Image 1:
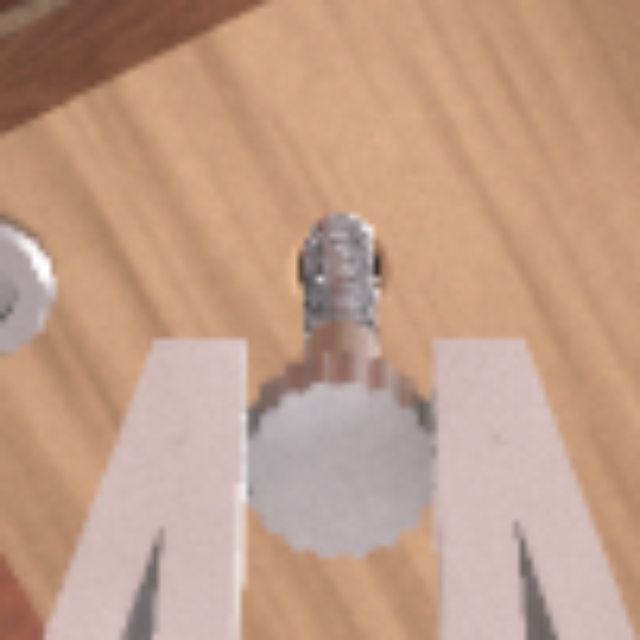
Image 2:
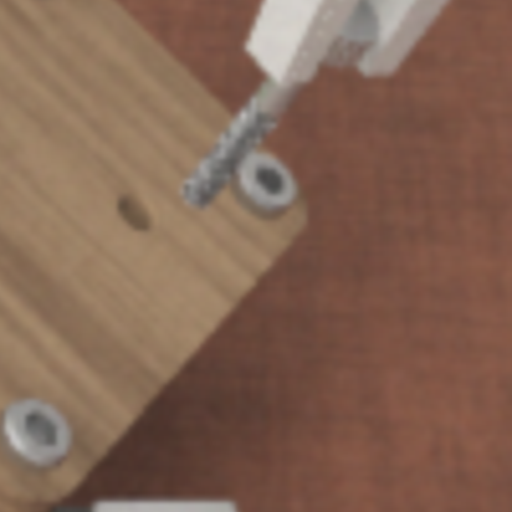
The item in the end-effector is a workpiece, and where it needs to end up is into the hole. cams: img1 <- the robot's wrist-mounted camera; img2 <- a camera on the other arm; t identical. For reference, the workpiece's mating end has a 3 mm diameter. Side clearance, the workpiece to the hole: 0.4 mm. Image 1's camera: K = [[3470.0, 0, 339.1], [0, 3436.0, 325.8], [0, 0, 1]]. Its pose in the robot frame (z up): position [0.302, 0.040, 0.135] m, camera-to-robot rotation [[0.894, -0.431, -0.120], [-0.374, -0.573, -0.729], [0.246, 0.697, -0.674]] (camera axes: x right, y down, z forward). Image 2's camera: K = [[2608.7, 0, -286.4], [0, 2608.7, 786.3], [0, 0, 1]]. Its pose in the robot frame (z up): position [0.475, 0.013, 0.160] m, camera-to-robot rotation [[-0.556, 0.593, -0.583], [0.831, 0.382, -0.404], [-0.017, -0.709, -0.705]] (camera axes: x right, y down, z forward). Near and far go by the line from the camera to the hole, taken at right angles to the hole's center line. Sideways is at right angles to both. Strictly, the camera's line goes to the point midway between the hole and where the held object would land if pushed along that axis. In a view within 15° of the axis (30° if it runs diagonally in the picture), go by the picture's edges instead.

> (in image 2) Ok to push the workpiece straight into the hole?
No. Tilt the workpiece's tail end 5 degrees to the right and 3 degrees nearer to the camera, pivoting on its tip. Shift the workpiece 2.7 mm to the left and 1.4 mm further from the camera. Then guide it straight in.
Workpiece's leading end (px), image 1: [339, 244]
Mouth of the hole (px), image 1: [338, 270]
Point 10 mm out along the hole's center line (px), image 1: [339, 335]
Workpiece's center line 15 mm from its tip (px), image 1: [340, 385]
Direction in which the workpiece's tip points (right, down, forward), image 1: [0.00, -0.39, 0.92]
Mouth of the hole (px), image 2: [137, 211]
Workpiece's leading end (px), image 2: [195, 196]
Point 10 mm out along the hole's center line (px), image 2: [201, 145]
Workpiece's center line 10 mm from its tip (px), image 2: [257, 118]
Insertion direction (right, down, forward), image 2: [-0.43, 0.40, 0.81]
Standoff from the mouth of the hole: 6.7 mm
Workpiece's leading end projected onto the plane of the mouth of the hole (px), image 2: [152, 240]
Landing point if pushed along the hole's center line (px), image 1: [339, 203]
